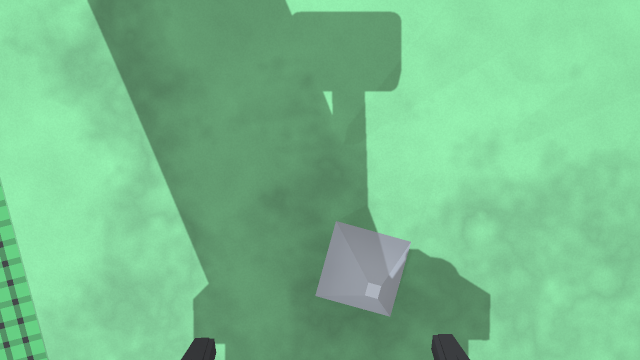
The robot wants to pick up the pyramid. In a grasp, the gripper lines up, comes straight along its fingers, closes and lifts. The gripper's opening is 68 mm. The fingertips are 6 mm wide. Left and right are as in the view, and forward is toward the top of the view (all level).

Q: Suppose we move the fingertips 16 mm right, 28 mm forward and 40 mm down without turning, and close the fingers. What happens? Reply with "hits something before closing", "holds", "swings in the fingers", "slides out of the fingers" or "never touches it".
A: never touches it
